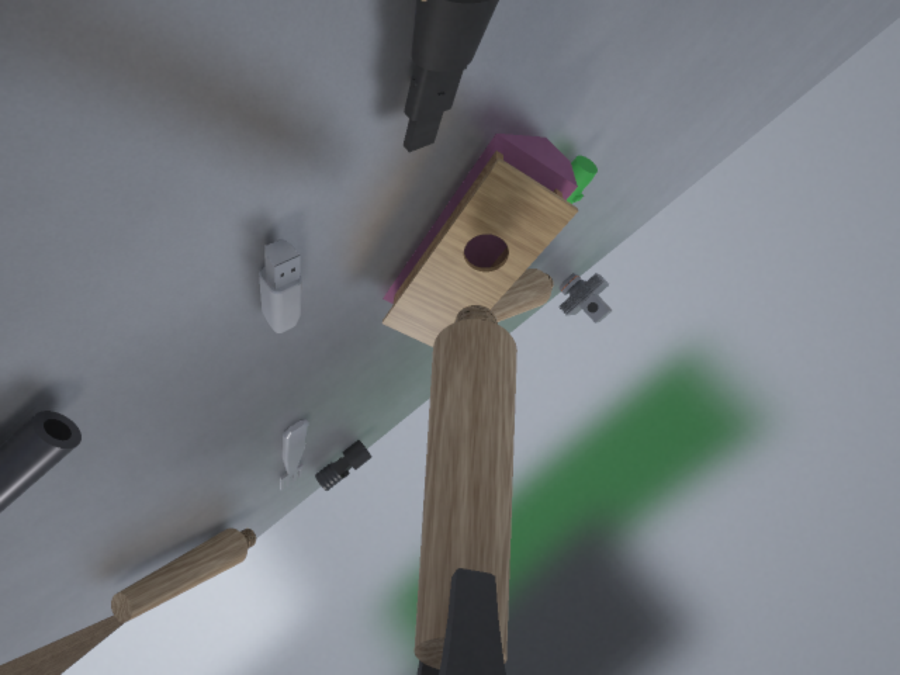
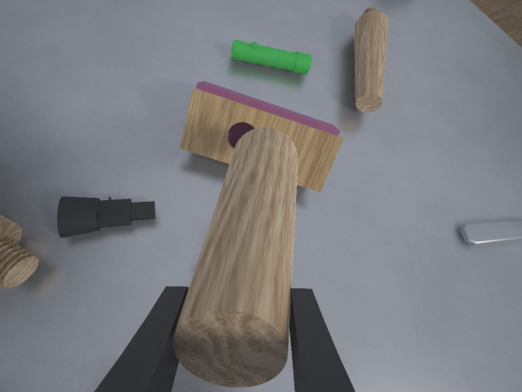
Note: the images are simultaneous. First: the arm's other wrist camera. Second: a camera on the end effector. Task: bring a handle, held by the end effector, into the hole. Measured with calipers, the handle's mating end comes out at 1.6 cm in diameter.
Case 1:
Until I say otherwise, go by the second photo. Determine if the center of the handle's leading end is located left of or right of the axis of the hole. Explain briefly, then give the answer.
Leading end at (267, 148), hole at (242, 137)
Gap along the axis ≈ 24.0 mm
Pushed straight in, it lands at (266, 137)
Its miss has a component of 24.5 px right
Scale that way ≈ 1.77 px/mm
Offset = 24.5 / 1.77 = 13.8 mm
So: Right
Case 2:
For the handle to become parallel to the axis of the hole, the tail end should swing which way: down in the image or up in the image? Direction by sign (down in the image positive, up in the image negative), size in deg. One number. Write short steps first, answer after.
Leading end at (267, 148)
50 mm back along its center line: (259, 191)
If it were straight, that would be at (269, 185)
The difference has a component of 6.3 px down in the image
At about 2.74 px/mm, that's 6.3 / 2.74 = 2.3 mm
Its tail end leans asin(2.3 / 50) = 3° that way, so its leading end points up in the image
So: -3
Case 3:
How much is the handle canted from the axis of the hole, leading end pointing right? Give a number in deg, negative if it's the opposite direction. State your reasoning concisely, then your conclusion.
Leading end at (267, 148)
50 mm back along its center line: (259, 191)
If it were straight, that would be at (269, 185)
The difference has a component of 9.6 px left
At about 2.95 px/mm, that's 9.6 / 2.95 = 3.3 mm
Its tail end leans asin(3.3 / 50) = 4° that way, so its leading end points right
So: 4
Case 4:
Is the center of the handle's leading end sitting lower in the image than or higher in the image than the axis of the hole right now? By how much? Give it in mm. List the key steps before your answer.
Leading end at (267, 148), hole at (242, 137)
Gap along the axis ≈ 24.0 mm
Pushed straight in, it lands at (266, 137)
Its miss has a component of 0.1 px up in the image
Scale that way ≈ 1.76 px/mm
Offset = 0.1 / 1.76 = 0.1 mm
So: Higher, 0.1 mm
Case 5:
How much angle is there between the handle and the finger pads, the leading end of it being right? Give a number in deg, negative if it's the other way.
4
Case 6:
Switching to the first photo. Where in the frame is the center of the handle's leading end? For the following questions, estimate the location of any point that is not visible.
(476, 321)
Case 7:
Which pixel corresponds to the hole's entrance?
(486, 253)
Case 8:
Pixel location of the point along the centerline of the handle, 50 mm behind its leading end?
(471, 425)
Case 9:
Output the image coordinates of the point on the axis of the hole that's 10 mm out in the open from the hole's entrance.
(486, 269)
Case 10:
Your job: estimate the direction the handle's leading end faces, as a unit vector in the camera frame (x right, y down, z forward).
[0.07, -0.63, 0.77]
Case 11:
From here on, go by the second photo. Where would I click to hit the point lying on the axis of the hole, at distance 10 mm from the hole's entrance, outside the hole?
(241, 141)
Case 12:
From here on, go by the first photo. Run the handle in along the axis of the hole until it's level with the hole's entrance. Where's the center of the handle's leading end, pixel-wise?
(476, 281)
